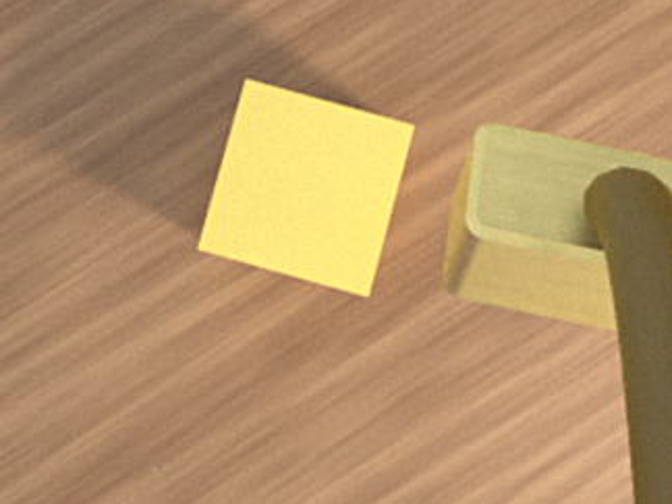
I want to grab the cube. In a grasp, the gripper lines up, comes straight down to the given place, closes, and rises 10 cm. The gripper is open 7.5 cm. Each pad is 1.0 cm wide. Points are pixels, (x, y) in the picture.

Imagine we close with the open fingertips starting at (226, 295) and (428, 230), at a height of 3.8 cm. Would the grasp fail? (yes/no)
yes
